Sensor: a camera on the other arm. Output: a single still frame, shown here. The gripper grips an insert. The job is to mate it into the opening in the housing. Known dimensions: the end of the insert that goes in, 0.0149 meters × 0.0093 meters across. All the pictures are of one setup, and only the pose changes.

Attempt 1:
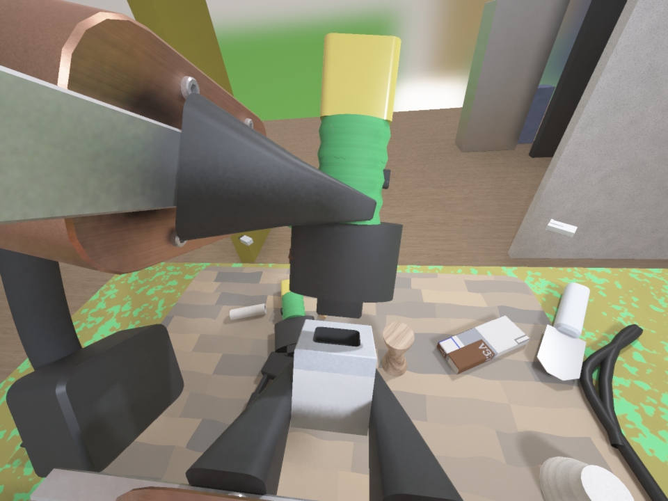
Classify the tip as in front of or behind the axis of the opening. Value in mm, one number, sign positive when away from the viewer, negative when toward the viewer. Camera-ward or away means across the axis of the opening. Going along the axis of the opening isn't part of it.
-2
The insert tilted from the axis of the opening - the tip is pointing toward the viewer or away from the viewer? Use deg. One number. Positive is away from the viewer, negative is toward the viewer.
+1

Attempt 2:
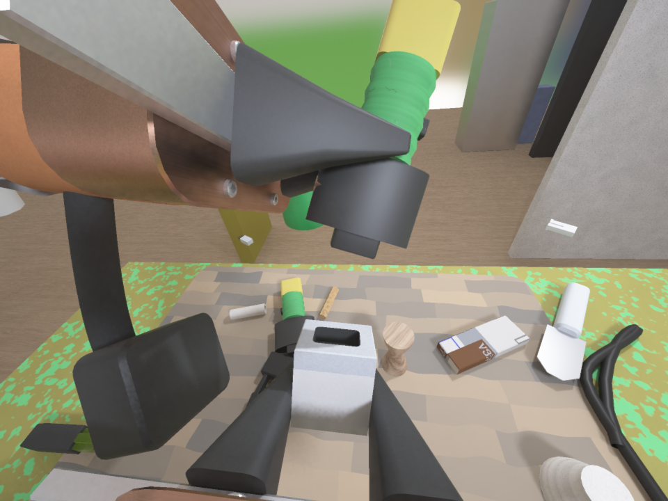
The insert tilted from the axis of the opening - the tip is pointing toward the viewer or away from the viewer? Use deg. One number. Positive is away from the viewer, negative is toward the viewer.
-8

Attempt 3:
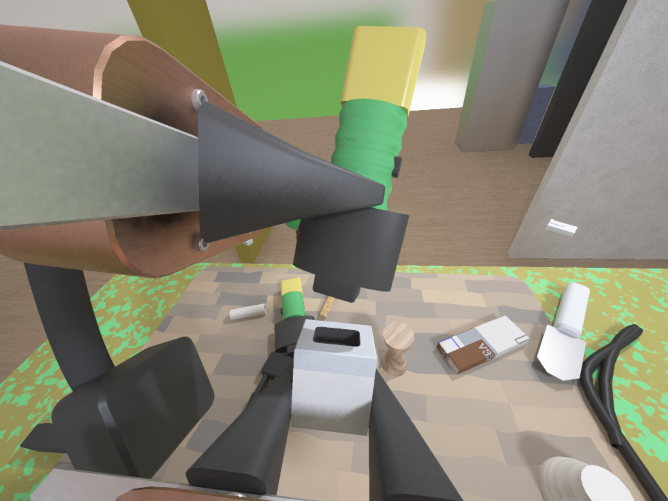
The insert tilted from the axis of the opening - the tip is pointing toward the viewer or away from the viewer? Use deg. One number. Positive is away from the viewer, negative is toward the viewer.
-1

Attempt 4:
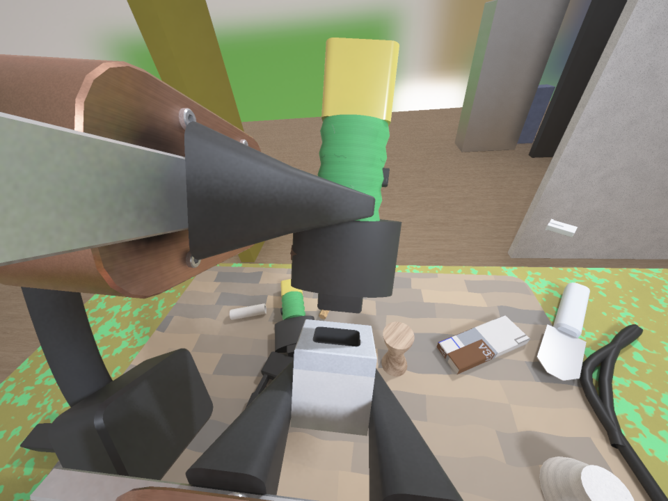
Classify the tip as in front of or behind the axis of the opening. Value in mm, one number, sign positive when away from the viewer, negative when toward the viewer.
0
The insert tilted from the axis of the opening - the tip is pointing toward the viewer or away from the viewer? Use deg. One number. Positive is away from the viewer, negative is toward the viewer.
0

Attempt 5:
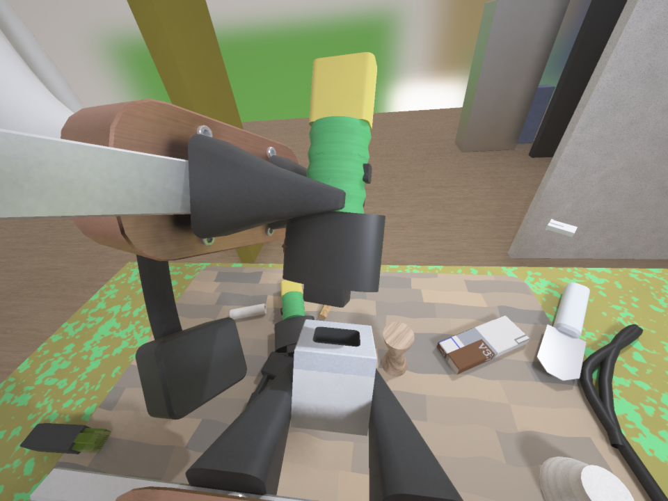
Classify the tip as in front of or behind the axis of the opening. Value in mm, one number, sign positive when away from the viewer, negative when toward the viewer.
+1
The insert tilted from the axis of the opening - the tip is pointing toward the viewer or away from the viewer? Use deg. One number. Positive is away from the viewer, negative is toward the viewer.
-7

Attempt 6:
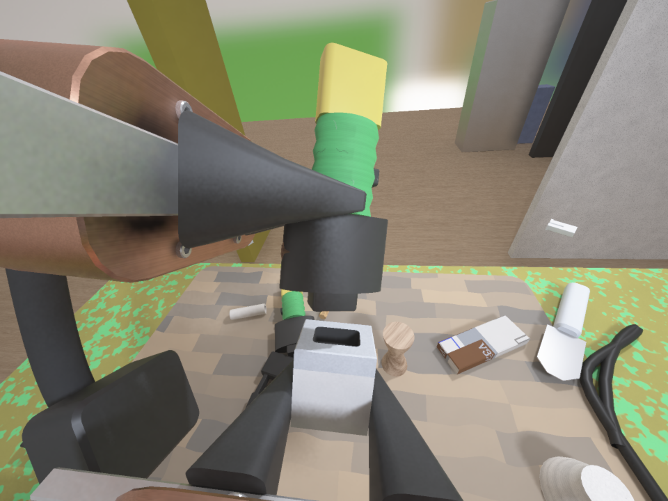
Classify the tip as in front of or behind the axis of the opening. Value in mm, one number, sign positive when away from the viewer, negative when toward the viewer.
-4
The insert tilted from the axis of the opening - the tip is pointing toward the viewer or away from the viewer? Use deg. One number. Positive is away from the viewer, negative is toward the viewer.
-8

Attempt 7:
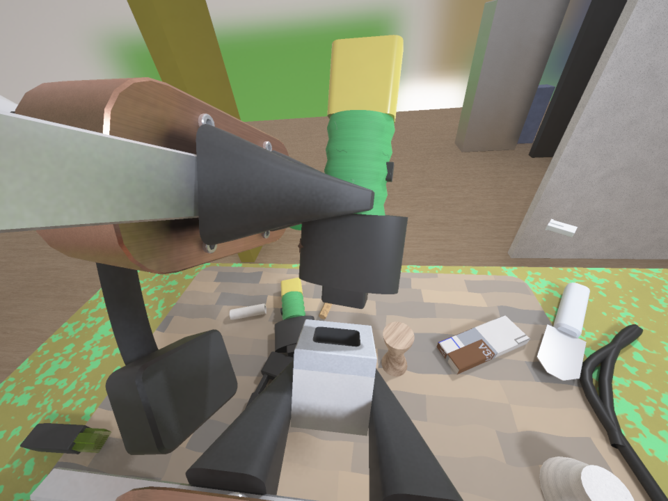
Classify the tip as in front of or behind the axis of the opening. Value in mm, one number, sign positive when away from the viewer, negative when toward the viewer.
+1
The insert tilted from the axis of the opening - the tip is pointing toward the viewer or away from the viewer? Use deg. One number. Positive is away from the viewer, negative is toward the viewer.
-1
